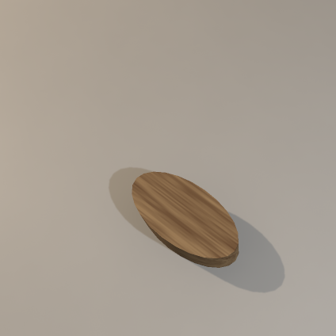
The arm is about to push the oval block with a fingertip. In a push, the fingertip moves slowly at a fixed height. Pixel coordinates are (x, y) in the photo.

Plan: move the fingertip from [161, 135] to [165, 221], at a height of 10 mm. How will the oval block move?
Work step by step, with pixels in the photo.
In the photo, it goes mostly down.
The center of mass is at [186, 219].
The push's line passes left of the center of mass.
Pushing down, left of the center of mass, turns it counterclockwise.
Answer: It slides, and turns counterclockwise by about 25° (seen from above).
